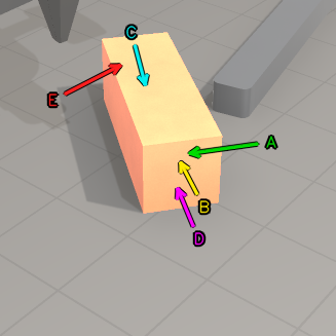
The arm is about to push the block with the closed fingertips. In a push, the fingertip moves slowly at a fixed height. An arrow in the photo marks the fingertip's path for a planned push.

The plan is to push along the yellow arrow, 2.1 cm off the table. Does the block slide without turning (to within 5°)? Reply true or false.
true
